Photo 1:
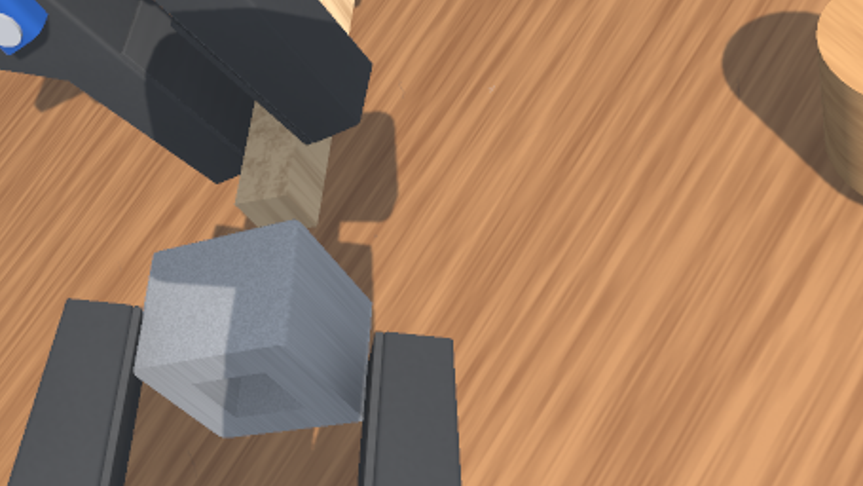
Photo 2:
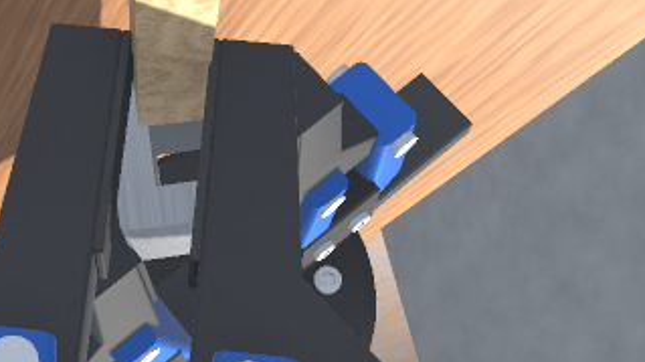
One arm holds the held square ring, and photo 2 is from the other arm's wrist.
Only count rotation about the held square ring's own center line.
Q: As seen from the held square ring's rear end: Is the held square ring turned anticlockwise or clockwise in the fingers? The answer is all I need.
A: anticlockwise
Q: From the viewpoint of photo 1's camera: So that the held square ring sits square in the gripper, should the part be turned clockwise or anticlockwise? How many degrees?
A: clockwise, 31 degrees
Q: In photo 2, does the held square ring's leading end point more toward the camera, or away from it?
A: toward
